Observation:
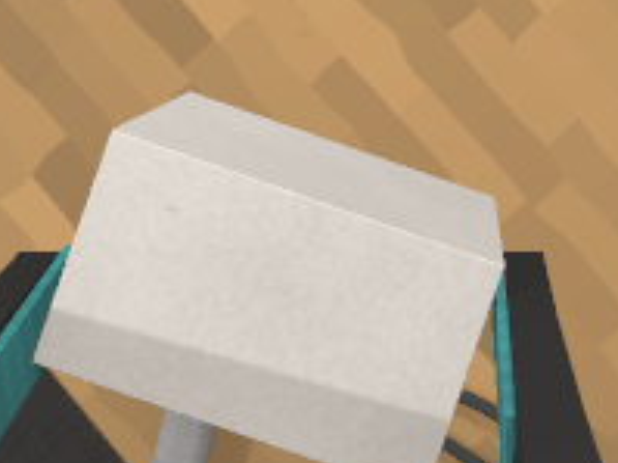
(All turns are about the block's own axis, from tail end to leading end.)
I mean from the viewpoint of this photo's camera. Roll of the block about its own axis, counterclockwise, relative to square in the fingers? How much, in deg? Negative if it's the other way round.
-19

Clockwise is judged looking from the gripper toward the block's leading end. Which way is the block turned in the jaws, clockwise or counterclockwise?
clockwise

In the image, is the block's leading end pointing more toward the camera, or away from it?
away

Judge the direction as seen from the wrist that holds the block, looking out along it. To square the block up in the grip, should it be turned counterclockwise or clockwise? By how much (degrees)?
counterclockwise, 19 degrees

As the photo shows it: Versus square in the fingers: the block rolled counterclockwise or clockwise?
clockwise
